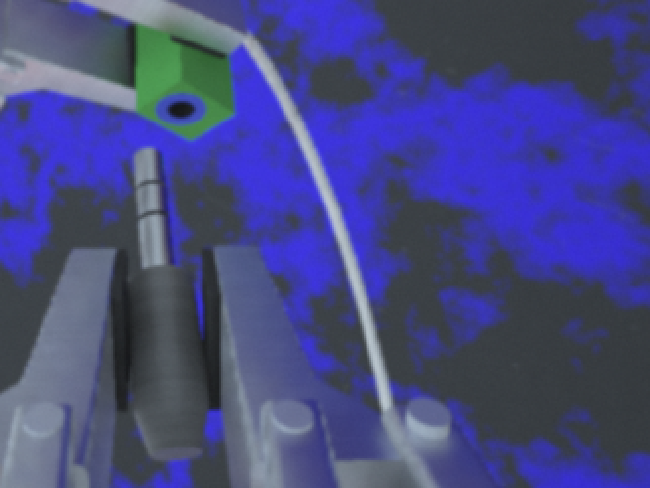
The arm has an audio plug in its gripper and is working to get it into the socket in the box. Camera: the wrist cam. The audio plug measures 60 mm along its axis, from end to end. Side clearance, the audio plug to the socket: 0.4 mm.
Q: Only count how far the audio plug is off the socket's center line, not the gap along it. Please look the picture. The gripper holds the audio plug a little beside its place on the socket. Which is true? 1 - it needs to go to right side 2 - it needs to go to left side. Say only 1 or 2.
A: 1
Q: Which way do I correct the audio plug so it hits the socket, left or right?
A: right
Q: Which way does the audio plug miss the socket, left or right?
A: left
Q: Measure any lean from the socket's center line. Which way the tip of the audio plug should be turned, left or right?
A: It should be turned to the right.
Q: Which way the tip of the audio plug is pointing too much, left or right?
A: It points too much to the left.
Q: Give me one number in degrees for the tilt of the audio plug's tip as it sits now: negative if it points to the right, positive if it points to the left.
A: +5°
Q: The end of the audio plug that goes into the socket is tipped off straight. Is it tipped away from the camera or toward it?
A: away
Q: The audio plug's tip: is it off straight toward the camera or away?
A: Away, by 2°.
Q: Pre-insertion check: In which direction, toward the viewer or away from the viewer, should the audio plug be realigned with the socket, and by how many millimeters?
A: Away from the viewer, 8.3 mm
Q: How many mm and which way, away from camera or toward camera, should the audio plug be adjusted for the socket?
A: 8.3 mm away from the camera.
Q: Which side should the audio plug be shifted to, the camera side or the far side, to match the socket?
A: The far side, 8.3 mm.
